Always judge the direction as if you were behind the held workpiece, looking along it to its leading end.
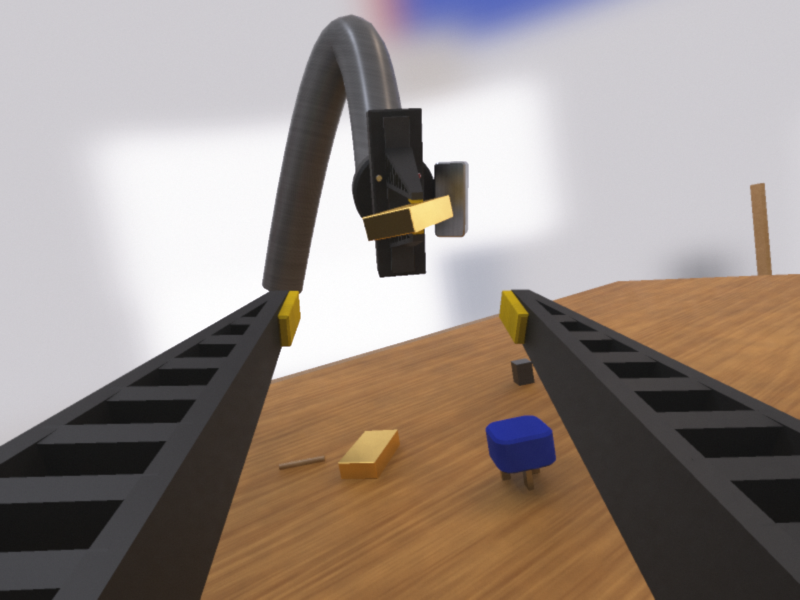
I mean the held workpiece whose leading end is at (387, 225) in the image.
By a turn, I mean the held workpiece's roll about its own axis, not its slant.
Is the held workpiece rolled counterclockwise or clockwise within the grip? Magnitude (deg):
Clockwise, 13°

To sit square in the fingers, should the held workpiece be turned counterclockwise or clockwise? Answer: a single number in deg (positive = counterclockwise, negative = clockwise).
13
